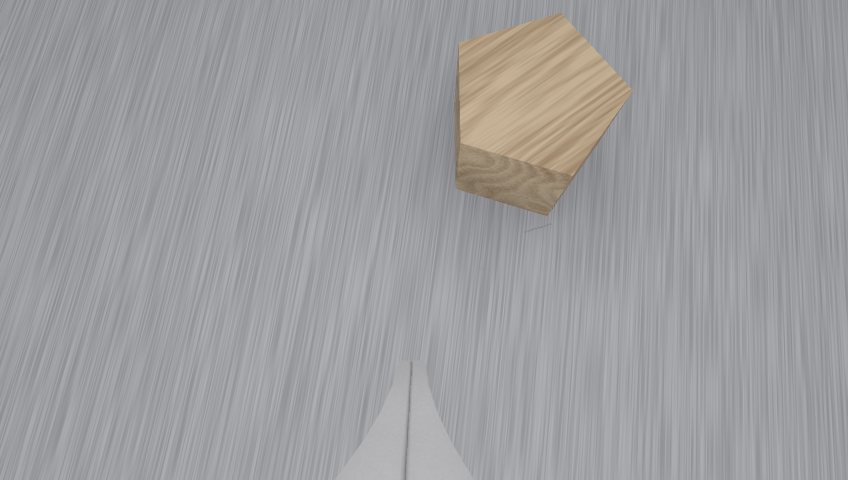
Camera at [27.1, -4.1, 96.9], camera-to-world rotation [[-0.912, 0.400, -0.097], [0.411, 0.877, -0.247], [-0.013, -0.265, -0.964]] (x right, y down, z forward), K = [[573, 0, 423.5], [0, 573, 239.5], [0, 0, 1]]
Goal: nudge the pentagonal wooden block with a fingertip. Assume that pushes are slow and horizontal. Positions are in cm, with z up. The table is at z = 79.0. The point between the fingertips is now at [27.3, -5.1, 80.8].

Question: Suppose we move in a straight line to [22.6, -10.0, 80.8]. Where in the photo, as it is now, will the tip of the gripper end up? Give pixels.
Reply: [486, 151]

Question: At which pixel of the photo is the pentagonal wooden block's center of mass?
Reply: [526, 120]

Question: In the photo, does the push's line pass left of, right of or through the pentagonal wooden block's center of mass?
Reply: Left of it

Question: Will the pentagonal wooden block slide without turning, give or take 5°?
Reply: No.

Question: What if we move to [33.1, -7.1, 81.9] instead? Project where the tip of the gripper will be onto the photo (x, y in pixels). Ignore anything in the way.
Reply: [172, 385]
